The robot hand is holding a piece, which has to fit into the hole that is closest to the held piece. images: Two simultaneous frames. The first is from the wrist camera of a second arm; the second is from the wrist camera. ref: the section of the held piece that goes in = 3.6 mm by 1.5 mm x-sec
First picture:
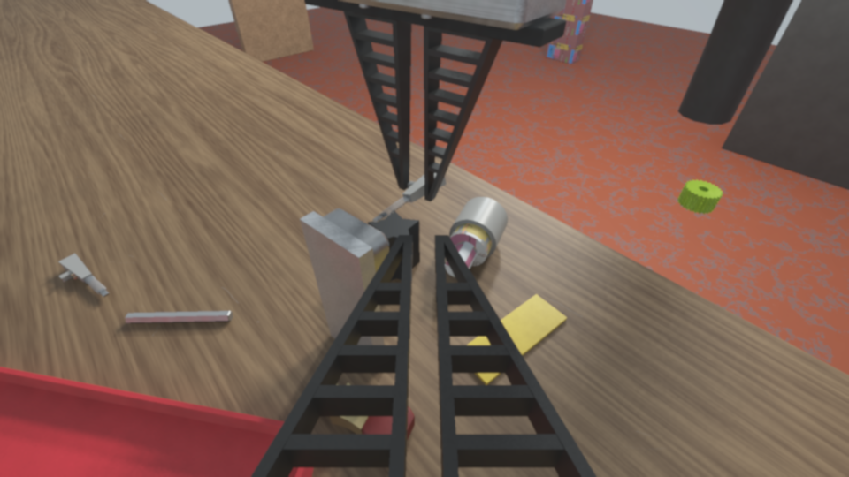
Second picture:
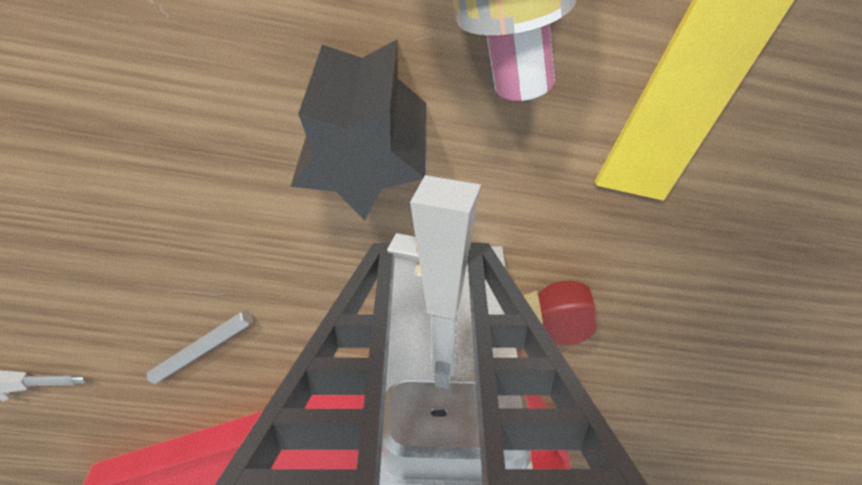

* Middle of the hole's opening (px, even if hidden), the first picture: (358, 231)
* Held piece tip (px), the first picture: (374, 220)
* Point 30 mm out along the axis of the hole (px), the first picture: (398, 205)
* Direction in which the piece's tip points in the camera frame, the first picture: [-0.60, 0.50, -0.62]
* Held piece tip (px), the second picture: (442, 385)
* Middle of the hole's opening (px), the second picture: (439, 412)
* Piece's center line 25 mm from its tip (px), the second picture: (443, 314)
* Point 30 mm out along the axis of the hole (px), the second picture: (447, 337)
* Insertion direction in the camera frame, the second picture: [-0.05, 0.75, 0.66]
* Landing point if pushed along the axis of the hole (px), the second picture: (439, 412)
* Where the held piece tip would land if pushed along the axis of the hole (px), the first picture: (358, 232)

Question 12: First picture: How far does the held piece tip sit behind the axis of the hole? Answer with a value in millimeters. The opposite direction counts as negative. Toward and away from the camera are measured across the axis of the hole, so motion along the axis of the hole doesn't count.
0.0

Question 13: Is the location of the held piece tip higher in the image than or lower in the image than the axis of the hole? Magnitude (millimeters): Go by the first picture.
Lower, 0.1 mm

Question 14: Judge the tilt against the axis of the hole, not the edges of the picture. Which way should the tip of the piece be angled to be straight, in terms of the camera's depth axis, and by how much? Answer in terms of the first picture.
Away from the camera, 3°

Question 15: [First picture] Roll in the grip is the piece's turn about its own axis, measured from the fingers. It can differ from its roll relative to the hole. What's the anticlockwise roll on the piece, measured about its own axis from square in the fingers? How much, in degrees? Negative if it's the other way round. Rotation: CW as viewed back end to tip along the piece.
-17

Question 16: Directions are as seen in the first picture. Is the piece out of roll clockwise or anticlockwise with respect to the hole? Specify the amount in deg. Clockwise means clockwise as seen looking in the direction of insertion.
Clockwise, 17°
